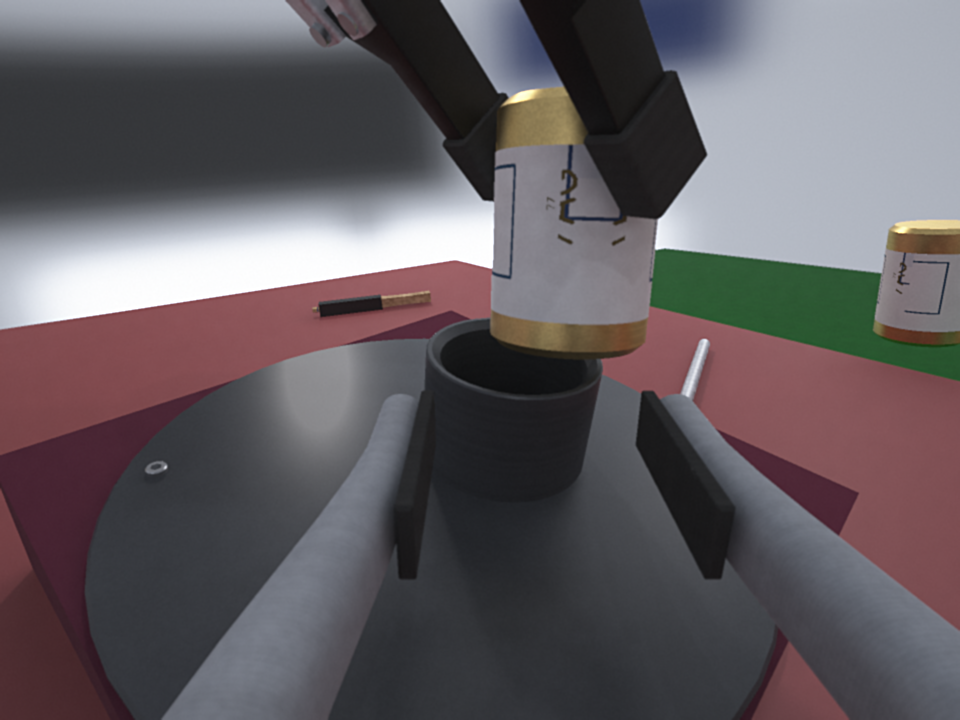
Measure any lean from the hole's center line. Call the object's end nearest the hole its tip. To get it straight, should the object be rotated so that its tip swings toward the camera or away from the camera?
Away from the camera
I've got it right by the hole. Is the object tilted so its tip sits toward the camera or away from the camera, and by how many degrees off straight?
Tip toward the camera, 12°
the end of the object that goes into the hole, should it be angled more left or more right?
left
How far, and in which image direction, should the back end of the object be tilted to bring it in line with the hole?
5° to the right
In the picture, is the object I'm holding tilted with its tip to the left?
No
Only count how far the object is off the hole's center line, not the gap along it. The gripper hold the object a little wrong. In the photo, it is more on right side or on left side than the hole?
Right side
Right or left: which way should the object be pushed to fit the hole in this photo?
It should be pushed to the left.
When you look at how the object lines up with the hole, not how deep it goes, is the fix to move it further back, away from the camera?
Yes
